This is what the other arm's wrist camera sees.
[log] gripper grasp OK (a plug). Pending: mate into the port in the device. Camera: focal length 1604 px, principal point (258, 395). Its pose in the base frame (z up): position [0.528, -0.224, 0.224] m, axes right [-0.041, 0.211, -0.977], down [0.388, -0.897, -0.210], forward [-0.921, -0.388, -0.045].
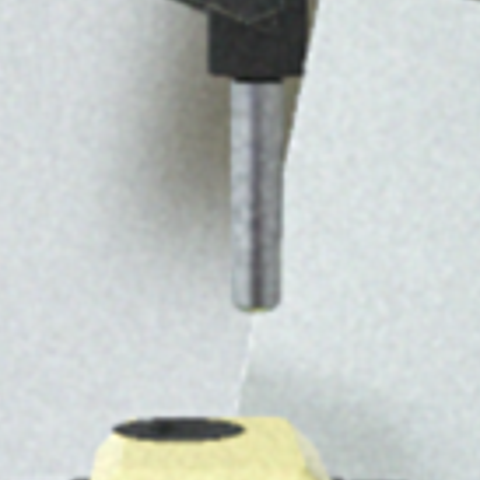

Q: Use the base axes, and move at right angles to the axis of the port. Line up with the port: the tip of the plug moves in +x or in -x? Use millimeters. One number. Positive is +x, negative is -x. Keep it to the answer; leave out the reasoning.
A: 1.6
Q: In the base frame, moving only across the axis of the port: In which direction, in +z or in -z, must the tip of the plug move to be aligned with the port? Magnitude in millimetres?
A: +z, 5.8 mm
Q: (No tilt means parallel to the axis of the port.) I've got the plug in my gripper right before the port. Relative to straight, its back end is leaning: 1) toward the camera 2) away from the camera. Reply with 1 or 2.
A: 1
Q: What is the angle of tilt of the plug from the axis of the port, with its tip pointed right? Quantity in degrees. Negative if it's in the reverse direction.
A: 0
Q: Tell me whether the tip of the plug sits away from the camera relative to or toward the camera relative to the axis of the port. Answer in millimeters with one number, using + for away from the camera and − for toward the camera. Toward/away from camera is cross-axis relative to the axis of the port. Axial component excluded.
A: 1.3
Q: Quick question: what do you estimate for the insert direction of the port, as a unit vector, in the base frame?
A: [0.22, -0.95, -0.21]
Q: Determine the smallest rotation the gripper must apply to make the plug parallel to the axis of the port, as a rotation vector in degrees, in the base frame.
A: [0, -2, 7]
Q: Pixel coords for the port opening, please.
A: (179, 429)
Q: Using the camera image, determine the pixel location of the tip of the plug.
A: (256, 308)
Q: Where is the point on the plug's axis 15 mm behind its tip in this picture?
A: (257, 114)
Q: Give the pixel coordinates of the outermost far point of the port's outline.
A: (179, 423)
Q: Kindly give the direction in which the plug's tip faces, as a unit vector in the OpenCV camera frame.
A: [0.00, 0.95, 0.30]
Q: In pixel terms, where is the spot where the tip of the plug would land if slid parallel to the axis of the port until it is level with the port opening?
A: (255, 426)
